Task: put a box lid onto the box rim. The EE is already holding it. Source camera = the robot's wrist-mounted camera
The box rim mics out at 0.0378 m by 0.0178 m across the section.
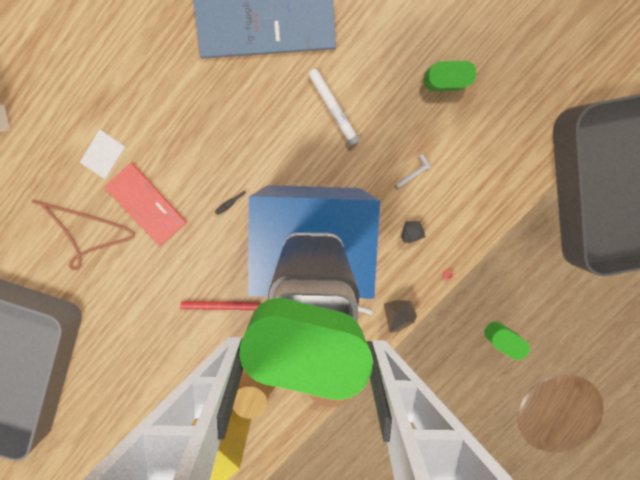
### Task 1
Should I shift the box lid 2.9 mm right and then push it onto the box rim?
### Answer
No. Swing the box lid's tail end 4 degrees away from the camera, pivoting on its leading end. Roll it 13 degrees counterclockwise, as seen from its tail end. Then make that move, and slide it straight on.
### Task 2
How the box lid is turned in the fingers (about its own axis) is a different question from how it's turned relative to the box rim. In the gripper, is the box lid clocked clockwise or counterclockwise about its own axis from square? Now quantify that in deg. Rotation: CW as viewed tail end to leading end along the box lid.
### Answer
clockwise, 13 degrees
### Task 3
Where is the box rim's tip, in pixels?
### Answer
(314, 313)
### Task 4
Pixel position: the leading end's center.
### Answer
(306, 334)
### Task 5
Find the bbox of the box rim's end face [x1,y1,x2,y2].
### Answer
[269, 293, 358, 334]
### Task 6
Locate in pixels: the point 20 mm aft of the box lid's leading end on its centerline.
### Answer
(306, 356)
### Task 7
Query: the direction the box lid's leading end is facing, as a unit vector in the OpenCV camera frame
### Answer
[-0.03, -0.13, 0.99]
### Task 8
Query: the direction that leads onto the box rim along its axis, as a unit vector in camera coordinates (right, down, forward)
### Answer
[-0.02, -0.19, 0.98]
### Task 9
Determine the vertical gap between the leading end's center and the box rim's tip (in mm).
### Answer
20.9 mm
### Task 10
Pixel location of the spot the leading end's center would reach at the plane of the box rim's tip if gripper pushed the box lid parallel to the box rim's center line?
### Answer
(307, 313)
